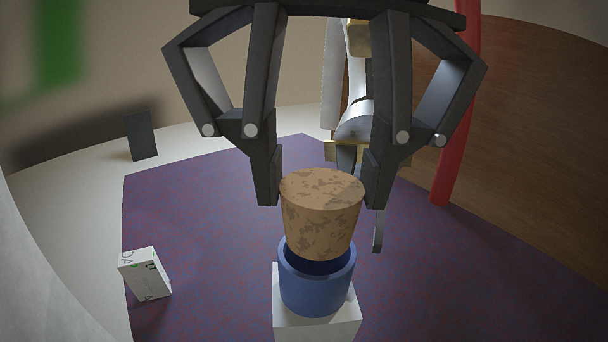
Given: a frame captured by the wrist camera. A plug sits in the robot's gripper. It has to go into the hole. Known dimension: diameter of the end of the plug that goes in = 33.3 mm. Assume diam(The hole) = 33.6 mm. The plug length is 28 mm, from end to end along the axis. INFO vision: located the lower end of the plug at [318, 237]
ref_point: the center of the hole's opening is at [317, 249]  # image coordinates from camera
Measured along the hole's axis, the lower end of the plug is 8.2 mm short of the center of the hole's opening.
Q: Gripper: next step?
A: It's lined up and straight, so push it straight in.

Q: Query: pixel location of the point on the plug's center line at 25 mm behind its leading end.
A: [321, 192]

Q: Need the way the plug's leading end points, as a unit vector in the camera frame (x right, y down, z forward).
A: [-0.03, 0.90, 0.43]

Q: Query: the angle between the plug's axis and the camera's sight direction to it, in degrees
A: 48.8°

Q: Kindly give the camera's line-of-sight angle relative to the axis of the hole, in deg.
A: 44.8°

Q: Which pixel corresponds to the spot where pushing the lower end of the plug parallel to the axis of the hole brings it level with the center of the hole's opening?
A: [317, 249]

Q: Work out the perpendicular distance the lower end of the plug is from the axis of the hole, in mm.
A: 0 mm
